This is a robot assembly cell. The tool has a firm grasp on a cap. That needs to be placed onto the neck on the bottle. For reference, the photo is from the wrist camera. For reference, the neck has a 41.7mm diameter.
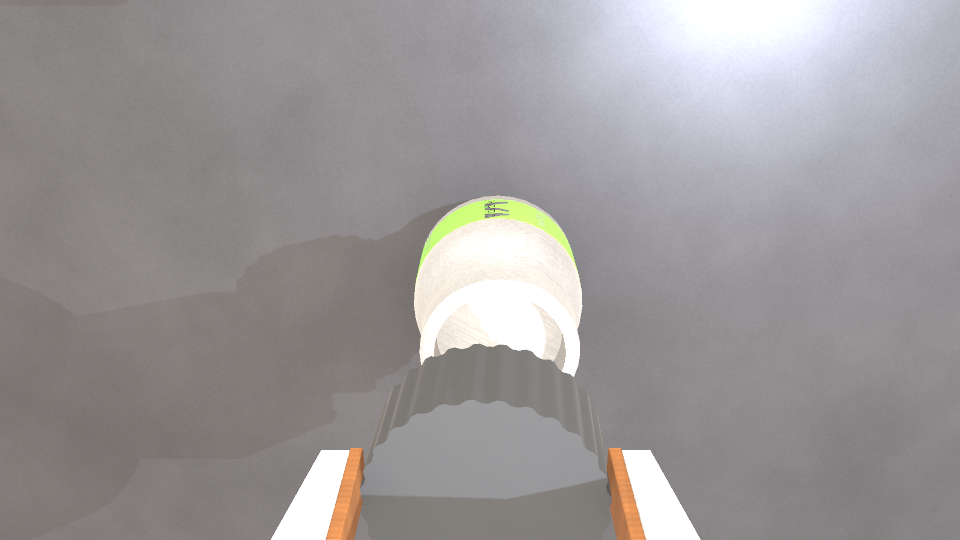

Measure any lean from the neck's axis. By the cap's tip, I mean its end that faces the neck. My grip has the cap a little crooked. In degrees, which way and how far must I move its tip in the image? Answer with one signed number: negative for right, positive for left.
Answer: 2.7°
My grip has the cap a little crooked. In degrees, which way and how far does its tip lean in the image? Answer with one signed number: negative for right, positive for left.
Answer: -2.7°
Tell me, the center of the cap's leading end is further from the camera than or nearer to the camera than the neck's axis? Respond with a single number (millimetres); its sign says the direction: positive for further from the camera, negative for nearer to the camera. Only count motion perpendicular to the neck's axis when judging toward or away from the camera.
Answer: -0.1
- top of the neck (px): (499, 354)
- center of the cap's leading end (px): (489, 441)
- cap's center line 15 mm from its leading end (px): (485, 488)
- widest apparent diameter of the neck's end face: 154 px
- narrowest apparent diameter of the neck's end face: 134 px
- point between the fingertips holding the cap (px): (485, 467)
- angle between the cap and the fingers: 2.7°
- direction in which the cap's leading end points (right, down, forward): [0.05, -0.40, 0.92]
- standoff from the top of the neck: 37.3 mm
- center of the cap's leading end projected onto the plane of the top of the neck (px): (488, 354)
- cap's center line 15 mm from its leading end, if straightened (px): (489, 488)
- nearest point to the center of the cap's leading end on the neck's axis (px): (502, 441)
